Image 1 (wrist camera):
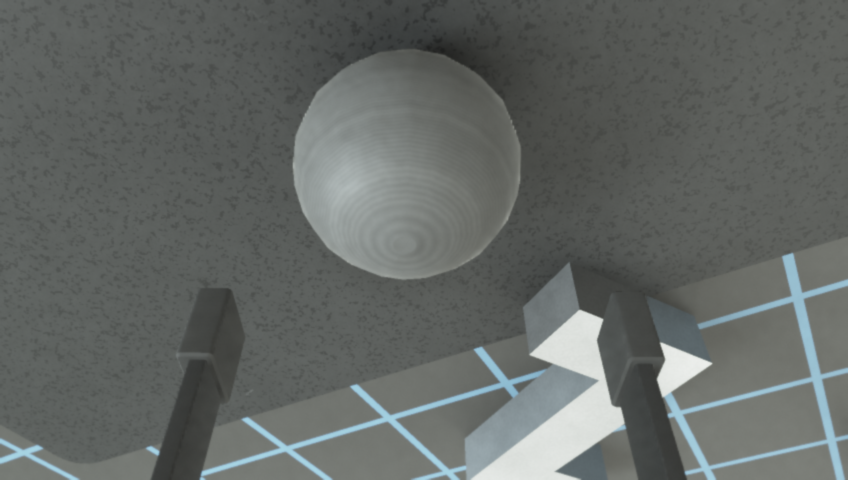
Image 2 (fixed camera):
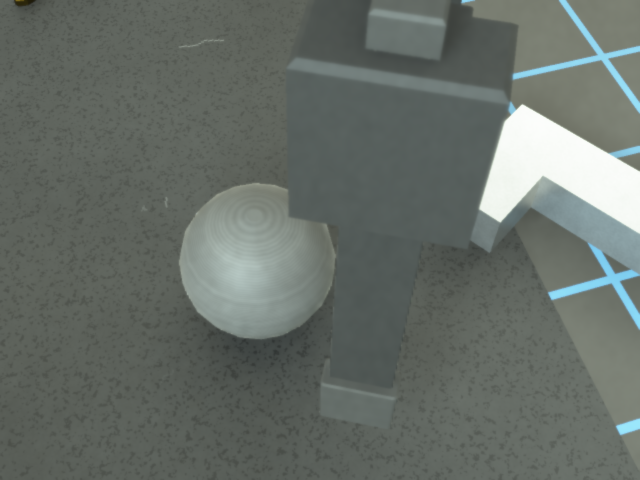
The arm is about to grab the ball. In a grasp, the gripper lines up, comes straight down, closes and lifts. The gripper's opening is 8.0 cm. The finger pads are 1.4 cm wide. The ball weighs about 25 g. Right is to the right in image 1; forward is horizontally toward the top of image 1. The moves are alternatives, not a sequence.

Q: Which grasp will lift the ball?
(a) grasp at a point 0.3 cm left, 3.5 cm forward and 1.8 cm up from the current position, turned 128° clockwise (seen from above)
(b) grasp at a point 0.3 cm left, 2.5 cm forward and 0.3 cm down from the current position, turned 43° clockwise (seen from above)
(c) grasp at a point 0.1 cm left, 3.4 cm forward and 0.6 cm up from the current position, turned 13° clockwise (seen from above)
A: (b)

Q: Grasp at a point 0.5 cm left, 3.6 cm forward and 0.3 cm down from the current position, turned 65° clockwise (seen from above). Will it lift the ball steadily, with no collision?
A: Yes

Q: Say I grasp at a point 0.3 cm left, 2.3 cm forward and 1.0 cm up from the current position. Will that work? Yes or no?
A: No

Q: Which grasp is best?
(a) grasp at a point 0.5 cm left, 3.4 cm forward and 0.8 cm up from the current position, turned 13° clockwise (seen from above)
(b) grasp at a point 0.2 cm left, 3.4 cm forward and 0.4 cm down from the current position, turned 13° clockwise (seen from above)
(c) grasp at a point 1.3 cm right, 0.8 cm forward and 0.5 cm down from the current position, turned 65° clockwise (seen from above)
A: (b)

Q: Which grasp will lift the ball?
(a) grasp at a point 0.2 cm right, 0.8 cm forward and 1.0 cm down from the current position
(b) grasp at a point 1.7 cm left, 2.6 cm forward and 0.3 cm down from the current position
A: (b)

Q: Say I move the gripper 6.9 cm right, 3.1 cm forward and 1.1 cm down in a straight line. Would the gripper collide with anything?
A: Yes.

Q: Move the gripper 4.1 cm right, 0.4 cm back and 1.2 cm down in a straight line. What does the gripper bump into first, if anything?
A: Nothing
